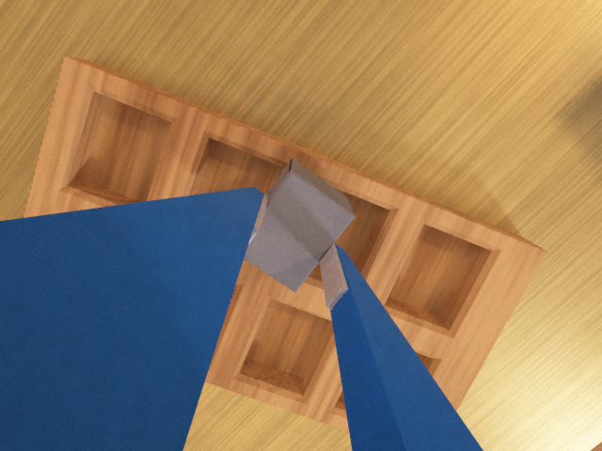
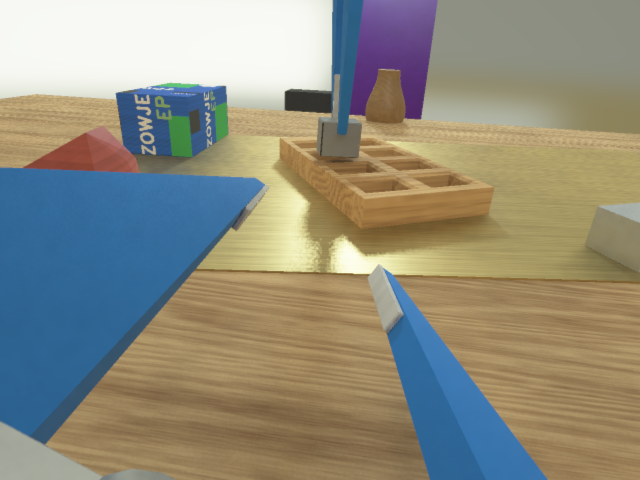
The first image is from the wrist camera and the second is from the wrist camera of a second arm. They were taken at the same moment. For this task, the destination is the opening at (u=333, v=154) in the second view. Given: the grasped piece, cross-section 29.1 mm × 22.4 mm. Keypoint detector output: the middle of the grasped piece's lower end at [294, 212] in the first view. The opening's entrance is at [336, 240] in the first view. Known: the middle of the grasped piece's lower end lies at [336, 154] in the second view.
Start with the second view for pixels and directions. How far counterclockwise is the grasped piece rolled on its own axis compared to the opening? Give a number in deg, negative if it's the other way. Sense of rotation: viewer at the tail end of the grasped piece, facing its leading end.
-14
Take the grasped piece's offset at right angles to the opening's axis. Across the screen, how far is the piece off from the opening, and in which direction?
3 mm to the right
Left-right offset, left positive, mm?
-3 mm
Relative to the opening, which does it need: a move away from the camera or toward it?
away
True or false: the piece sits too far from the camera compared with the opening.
False
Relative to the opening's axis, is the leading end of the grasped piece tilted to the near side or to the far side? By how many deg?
1° to the near side
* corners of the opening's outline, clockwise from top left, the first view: [319, 182], [391, 211], [352, 295], [283, 269]
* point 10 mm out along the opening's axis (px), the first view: [339, 249]
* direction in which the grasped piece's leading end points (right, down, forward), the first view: [0.01, -0.29, 0.96]
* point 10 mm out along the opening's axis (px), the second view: [334, 142]
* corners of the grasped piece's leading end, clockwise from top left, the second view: [317, 150], [351, 151], [357, 158], [320, 156]
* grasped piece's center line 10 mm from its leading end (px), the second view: [338, 140]
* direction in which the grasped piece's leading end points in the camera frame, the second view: [-0.07, 0.91, 0.41]
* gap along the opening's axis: 5 mm
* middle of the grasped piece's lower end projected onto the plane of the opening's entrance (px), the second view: [336, 160]
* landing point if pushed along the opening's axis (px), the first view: [294, 209]
